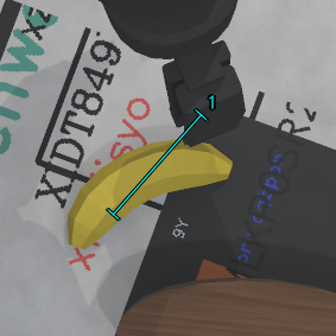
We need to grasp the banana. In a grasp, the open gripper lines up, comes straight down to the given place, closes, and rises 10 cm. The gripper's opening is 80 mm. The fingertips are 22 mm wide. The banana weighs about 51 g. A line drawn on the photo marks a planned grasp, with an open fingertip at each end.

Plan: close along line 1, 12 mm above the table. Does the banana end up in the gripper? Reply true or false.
false
